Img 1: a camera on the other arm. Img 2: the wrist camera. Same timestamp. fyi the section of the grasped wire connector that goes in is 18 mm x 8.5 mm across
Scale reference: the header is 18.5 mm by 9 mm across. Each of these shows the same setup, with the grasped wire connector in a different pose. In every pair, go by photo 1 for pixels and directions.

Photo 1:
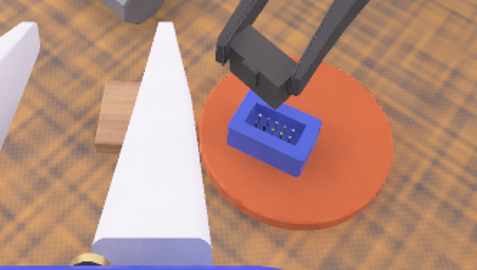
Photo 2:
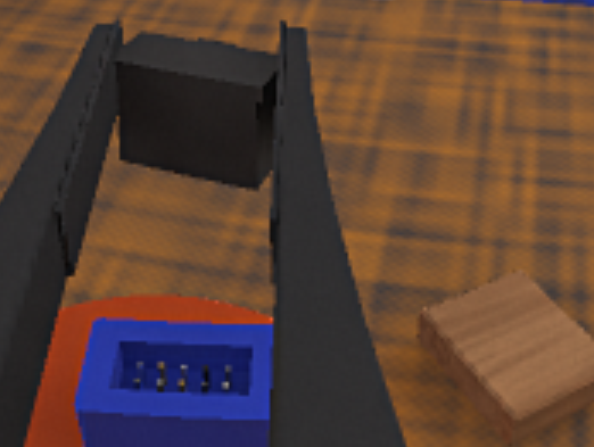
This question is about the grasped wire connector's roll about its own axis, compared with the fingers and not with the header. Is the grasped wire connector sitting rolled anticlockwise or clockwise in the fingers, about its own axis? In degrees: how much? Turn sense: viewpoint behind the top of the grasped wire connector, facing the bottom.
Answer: 19° clockwise

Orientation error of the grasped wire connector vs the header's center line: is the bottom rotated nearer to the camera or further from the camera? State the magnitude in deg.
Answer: 6° further

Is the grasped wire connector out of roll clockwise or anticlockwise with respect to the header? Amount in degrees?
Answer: 19° clockwise

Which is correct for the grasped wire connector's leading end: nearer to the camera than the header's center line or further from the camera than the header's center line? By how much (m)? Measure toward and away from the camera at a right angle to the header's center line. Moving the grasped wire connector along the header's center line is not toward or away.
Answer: 0.0066 m nearer
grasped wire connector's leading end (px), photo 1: (262, 81)

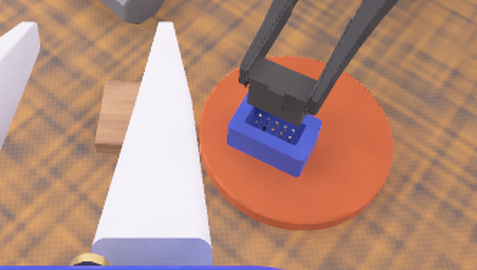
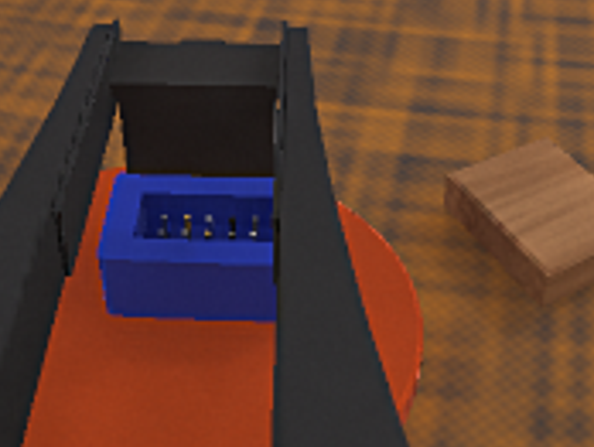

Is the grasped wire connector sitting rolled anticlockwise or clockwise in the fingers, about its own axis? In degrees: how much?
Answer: 0°

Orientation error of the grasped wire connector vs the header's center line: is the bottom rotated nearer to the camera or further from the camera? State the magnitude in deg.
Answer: 0°

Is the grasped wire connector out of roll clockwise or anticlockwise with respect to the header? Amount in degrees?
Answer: 0°

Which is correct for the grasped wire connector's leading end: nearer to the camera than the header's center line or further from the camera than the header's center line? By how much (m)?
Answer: 0.0000 m
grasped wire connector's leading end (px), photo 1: (278, 105)

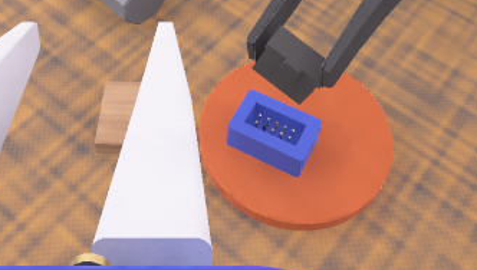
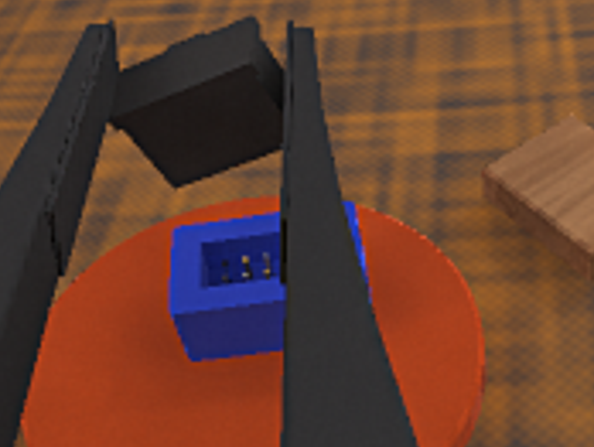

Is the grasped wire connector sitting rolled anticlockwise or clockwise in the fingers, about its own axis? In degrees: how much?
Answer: 2° anticlockwise

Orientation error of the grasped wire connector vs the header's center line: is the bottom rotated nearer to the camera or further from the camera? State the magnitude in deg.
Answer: 3° further

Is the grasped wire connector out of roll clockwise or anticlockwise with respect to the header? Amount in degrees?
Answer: 4° clockwise

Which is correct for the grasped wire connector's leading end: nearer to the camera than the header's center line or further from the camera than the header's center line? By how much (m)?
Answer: 0.0018 m further
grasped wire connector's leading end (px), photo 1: (281, 78)
